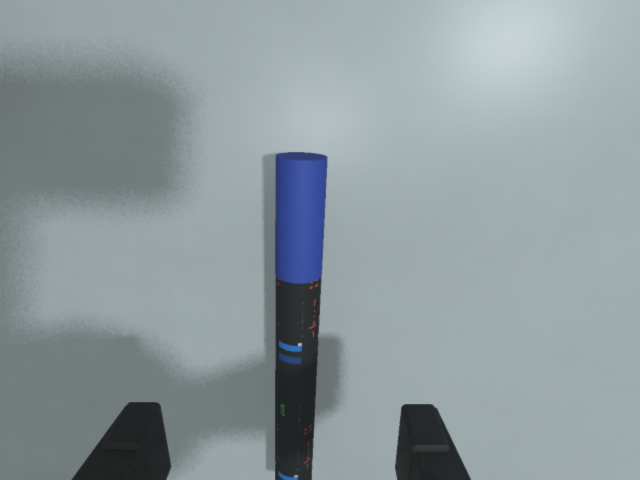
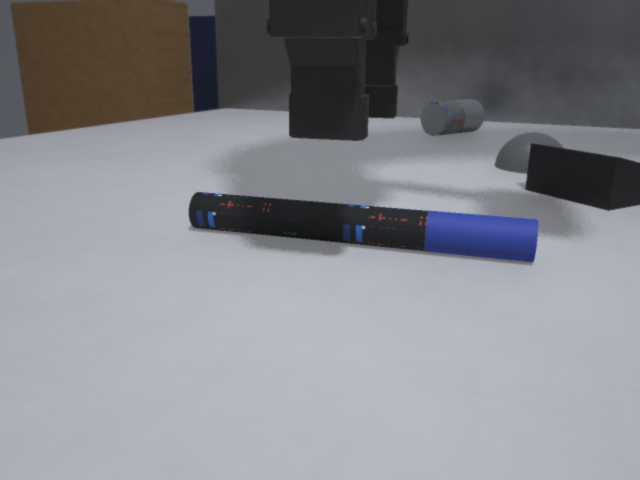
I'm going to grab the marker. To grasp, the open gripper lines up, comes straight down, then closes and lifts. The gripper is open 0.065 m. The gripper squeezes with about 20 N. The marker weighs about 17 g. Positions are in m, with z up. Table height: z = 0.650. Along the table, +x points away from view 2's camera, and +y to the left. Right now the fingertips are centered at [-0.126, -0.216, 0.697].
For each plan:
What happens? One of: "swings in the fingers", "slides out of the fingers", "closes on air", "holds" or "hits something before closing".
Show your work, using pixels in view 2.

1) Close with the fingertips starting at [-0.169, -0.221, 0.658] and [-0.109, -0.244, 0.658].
Open fingertips: [368, 257] and [411, 212]
Their height above the table: 0.008 m
Way in: clear.
The fingers overlap it by 0.008 m from their tips.
Width at the pads: 0.015 m
Once gripped, the pads press on it about 5° from head-on.
Weight: about 17 g
Center of mass: [353, 224], 0.018 m horizontally from the middle of where it's gripped
The pads can hold that.
Answer: holds
